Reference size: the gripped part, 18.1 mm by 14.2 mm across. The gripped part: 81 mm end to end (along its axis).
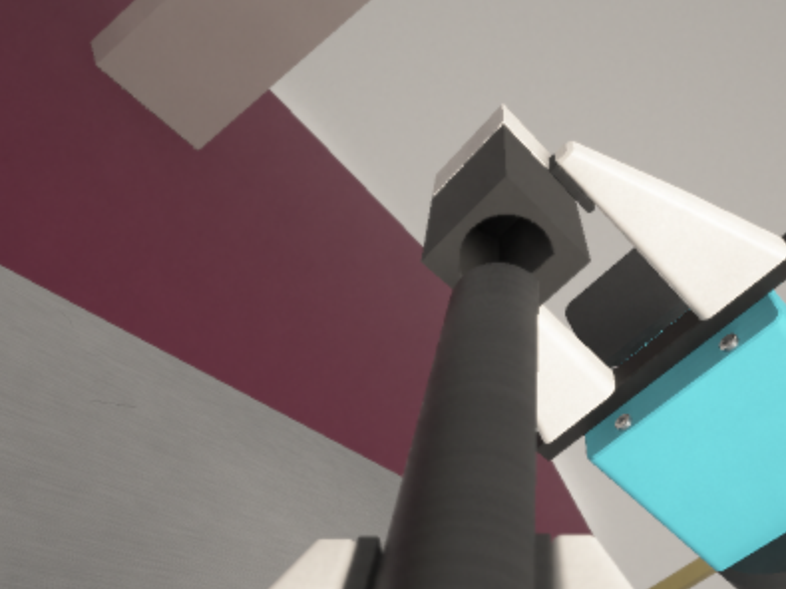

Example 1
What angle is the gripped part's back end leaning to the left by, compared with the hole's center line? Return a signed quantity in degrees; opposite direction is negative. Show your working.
Tip at [499, 311]
50 mm back along its center line: [478, 476]
If it were straight, that would be at [502, 496]
The difference has a component of 22.9 px to the left
At about 7.96 px/mm, that's 22.9 / 7.96 = 2.9 mm
Its back end leans asin(2.9 / 50) = 3° that way, so its tip points to the right
Final answer: +3

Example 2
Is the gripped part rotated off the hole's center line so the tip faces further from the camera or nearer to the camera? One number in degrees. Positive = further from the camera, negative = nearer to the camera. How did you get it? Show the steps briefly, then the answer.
Tip at [499, 311]
50 mm back along its center line: [478, 476]
If it were straight, that would be at [502, 496]
The difference has a component of 19.9 px nearer to the camera
At about 6.04 px/mm, that's 19.9 / 6.04 = 3.3 mm
Its back end leans asin(3.3 / 50) = 4° that way, so its tip points further from the camera
Final answer: +4

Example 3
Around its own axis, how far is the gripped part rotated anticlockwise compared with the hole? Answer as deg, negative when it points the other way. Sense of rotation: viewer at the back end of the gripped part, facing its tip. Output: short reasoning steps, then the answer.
Across its tip, its midline runs from [460, 300] to [536, 322]
Matched to the hole, that would run from [470, 284] to [526, 337]
So it's rolled about 29° anticlockwise
Final answer: +29

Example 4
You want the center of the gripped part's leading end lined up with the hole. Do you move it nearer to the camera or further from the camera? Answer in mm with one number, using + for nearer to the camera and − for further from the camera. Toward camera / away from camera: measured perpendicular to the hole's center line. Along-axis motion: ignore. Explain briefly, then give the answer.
Tip at [499, 311], hole at [506, 261]
Gap along the axis ≈ 17.7 mm
Pushed straight in, it lands at [498, 269]
Its miss has a component of 7.7 px further from the camera
Scale that way ≈ 4.76 px/mm
Offset = 7.7 / 4.76 = 1.6 mm
Final answer: +1.6

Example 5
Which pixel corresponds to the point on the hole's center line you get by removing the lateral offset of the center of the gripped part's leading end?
[508, 303]
